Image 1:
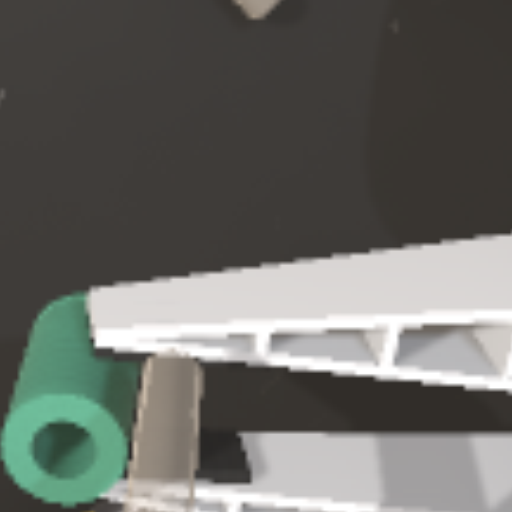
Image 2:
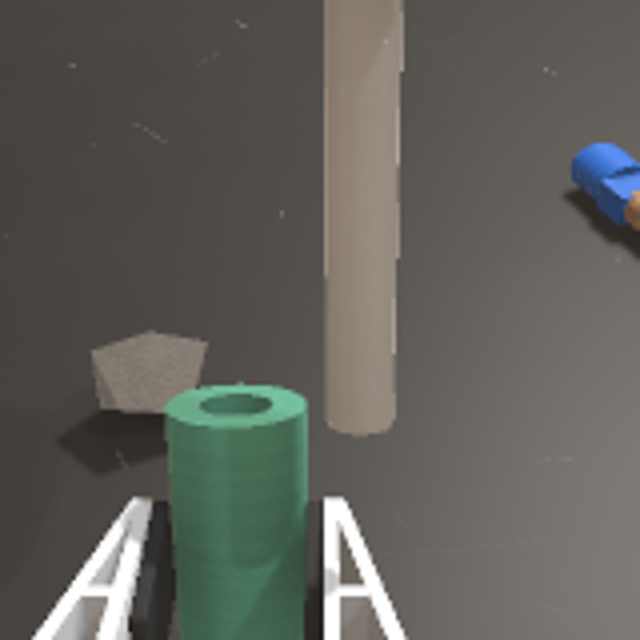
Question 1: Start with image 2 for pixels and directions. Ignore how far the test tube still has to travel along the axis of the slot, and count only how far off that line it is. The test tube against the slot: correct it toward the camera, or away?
away

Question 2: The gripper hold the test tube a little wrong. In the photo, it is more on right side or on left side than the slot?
Right side

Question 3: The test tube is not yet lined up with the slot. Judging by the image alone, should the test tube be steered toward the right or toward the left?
Toward the left

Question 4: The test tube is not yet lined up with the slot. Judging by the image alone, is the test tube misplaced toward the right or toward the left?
Toward the right
